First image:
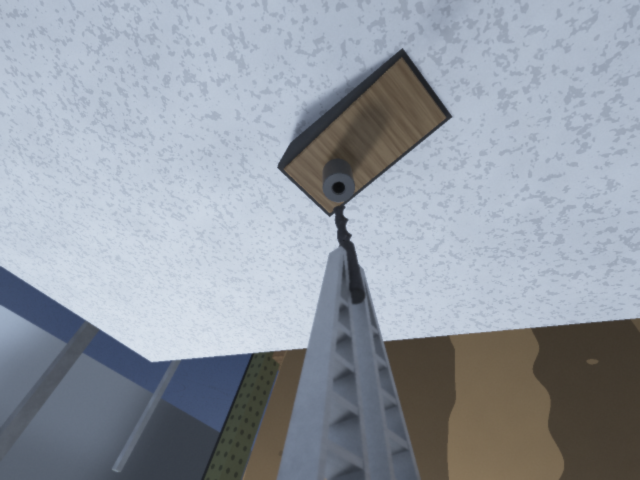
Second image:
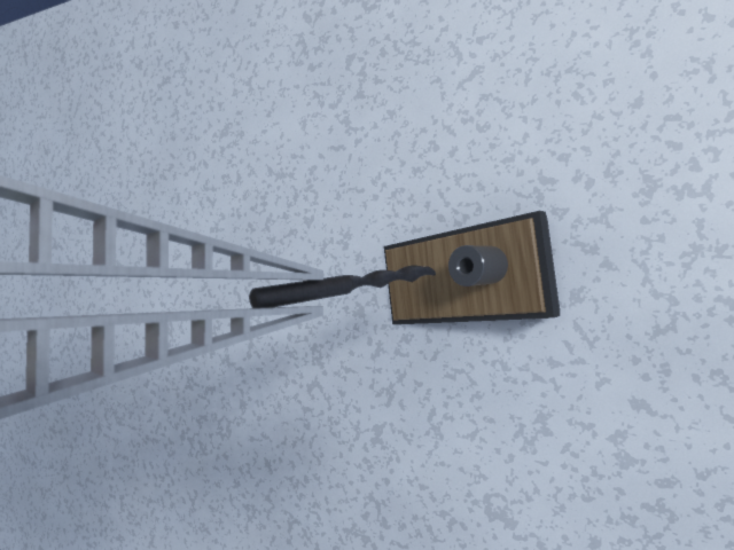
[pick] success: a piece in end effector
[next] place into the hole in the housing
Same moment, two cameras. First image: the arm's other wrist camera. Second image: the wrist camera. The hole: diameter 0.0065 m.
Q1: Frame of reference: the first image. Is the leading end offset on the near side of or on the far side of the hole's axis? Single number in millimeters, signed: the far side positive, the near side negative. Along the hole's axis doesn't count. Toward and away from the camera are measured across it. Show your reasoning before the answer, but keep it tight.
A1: The first image: leading end at [339, 208], hole at [338, 188]
The second image: leading end at [430, 270], hole at [465, 265]
Let g be the gap along the axis, d the offset away from the first image's camera, and s the offset to the right in the first image
s ≈ -0.7 mm
In the first image it looks 9.1 mm out along the axis: 0.42 g + 0.91 d = 9.1
In the second image it looks 12.5 mm out along the axis: 0.52 g - 0.44 d + 0.73 s = 12.5
Solving: g = 24.1 mm, d = -1.1 mm
Final answer: -1.1
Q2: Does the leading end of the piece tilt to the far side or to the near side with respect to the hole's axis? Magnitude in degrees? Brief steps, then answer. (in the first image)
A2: Leading end at [339, 208]
50 mm back along its center line: [349, 263]
If it were straight, that would be at [346, 276]
The difference has a component of 12.5 px to the near side
At about 2.35 px/mm, that's 12.5 / 2.35 = 5.3 mm
Its back end leans asin(5.3 / 50) = 6° that way, so its leading end points to the far side
Final answer: Far side, 6°
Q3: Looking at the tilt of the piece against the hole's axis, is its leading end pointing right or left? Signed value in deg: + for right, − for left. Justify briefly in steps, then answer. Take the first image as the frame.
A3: Leading end at [339, 208]
50 mm back along its center line: [349, 263]
If it were straight, that would be at [346, 276]
The difference has a component of 4.6 px right
At about 2.98 px/mm, that's 4.6 / 2.98 = 1.5 mm
Its back end leans asin(1.5 / 50) = 2° that way, so its leading end points left
Final answer: -2
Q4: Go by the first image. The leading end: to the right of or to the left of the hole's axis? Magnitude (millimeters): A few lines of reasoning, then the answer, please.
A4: Leading end at [339, 208], hole at [338, 188]
Gap along the axis ≈ 24.0 mm
Pushed straight in, it lands at [337, 186]
Its miss has a component of 1.4 px left
Scale that way ≈ 1.95 px/mm
Offset = 1.4 / 1.95 = 0.7 mm
Final answer: Left, 0.7 mm
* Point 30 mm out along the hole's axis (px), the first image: [341, 216]
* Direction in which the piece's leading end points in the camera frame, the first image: [-0.02, -0.45, 0.89]
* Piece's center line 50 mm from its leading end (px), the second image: [315, 289]
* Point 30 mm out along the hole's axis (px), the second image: [419, 267]
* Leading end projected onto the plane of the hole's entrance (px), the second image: [465, 269]
